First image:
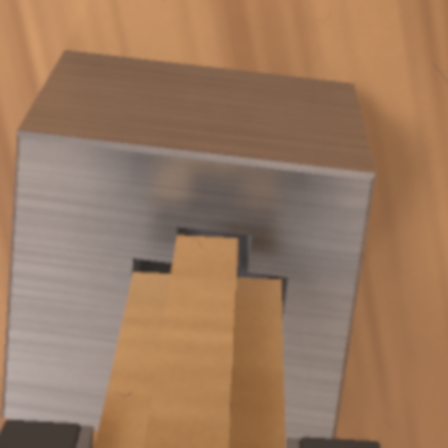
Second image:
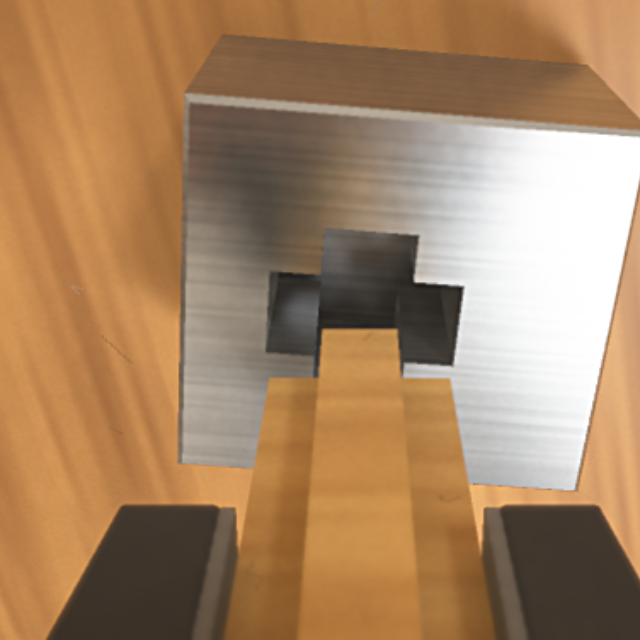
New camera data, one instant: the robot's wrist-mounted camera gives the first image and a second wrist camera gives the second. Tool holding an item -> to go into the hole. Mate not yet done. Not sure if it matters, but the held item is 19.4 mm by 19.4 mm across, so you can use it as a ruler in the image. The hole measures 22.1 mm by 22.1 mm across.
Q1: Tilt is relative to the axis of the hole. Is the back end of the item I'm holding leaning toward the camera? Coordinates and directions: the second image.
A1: Yes.
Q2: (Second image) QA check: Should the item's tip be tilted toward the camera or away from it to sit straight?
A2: The tip should be tilted 2° toward the camera.
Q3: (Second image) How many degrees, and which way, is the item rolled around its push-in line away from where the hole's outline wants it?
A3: 5° counterclockwise.
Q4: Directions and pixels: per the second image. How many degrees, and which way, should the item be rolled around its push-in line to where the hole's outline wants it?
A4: 5° clockwise.
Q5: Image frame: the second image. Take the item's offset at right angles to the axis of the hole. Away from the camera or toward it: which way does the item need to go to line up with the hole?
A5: toward
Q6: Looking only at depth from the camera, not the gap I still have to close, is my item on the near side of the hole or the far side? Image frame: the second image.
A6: It's on the far side.
